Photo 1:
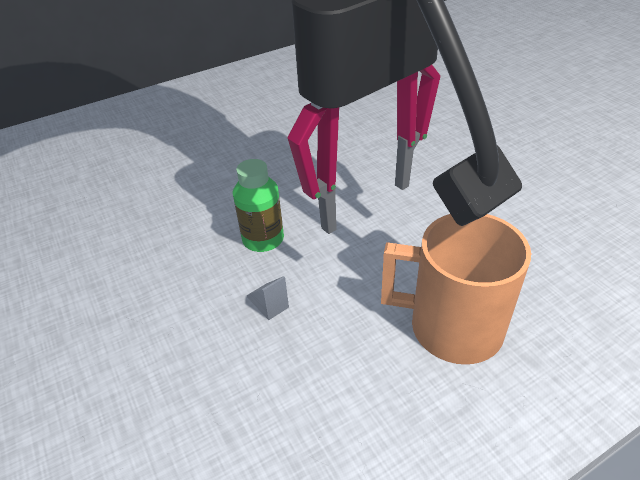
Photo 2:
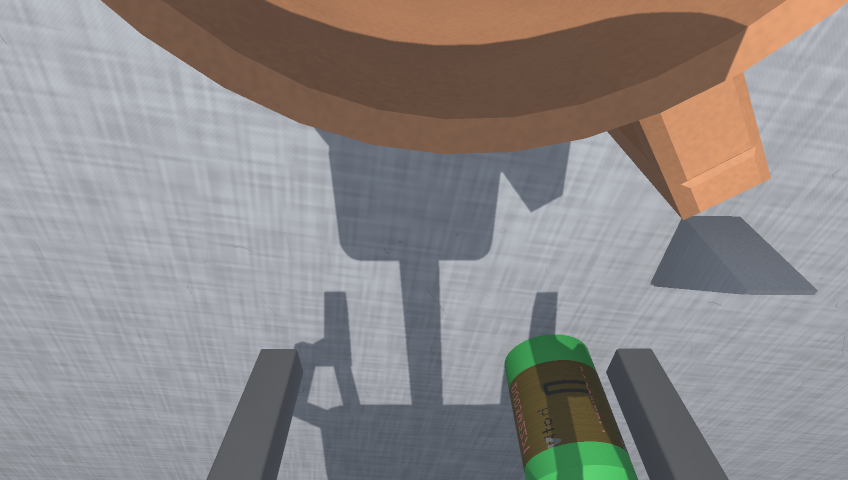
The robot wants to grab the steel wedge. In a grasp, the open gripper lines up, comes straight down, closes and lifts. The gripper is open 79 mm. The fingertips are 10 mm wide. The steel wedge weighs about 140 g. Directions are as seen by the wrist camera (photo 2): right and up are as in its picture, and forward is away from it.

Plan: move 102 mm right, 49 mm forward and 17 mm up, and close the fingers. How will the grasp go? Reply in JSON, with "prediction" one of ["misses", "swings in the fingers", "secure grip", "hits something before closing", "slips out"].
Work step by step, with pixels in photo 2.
Open fingertips: [616, 276] and [827, 276]
Their height above the table: 19 mm
Way in: clear.
The fingers overlap it by 14 mm from their tips.
Width at the pads: 21 mm
Once gripped, the pads press on it head-on.
Weight: about 140 g
Center of mass: [717, 264], 1 mm horizontally from the middle of where it's gripped
The pads can hold that.
Answer: {"prediction": "secure grip"}

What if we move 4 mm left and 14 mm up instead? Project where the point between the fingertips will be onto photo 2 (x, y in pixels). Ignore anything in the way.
[442, 307]

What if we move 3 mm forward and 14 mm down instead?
[455, 410]

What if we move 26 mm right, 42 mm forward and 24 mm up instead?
[522, 259]
